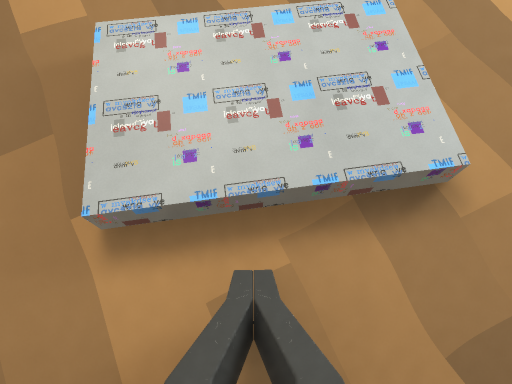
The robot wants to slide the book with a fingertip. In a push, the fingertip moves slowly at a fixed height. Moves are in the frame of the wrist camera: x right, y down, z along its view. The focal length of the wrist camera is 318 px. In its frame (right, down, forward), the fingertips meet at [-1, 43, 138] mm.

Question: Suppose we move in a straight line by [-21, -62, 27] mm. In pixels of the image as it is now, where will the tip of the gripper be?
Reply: [212, 153]

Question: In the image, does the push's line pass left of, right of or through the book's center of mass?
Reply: Left of it

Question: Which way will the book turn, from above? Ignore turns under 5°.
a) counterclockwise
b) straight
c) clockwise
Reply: c
